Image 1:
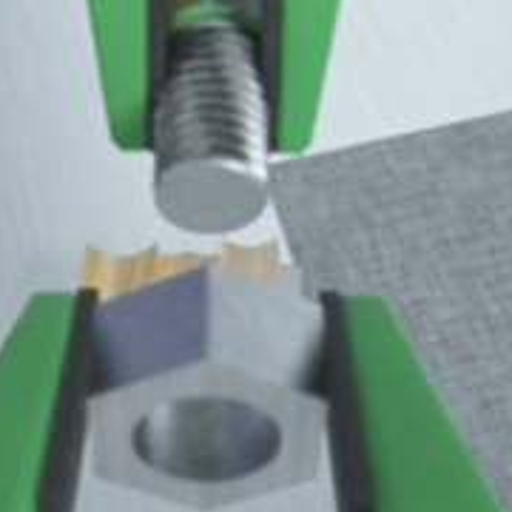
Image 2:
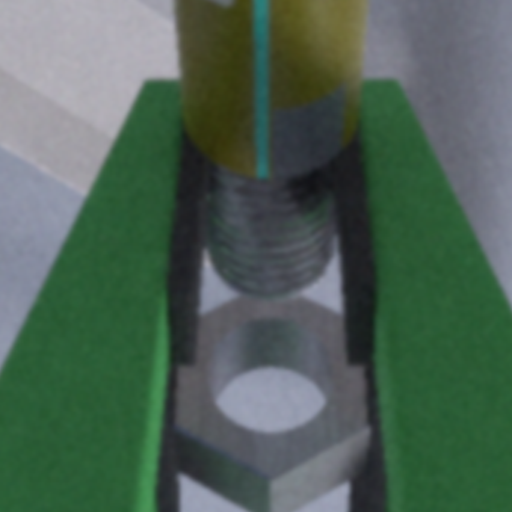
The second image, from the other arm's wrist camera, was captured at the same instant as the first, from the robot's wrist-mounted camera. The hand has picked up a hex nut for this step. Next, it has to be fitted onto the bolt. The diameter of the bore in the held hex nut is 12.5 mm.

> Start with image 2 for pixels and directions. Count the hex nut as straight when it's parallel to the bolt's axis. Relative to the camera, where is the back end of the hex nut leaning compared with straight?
Toward the camera

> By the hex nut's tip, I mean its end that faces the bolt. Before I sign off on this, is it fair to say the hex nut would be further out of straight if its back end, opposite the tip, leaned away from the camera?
No

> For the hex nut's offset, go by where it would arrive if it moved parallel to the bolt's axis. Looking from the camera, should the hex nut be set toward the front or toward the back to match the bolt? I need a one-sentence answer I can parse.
It should be set toward the back.
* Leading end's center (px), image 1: (208, 342)
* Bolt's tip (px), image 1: (210, 200)
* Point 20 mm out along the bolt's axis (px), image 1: (207, 369)
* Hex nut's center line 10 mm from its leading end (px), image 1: (206, 438)
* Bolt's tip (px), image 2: (270, 246)
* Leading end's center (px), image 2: (271, 373)
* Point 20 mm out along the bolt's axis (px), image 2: (270, 347)
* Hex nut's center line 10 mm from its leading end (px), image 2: (271, 420)
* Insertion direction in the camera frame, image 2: [0.00, -0.65, -0.76]
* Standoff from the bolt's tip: 19.3 mm
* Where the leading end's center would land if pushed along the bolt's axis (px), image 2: (271, 276)
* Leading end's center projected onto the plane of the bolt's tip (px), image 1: (210, 179)
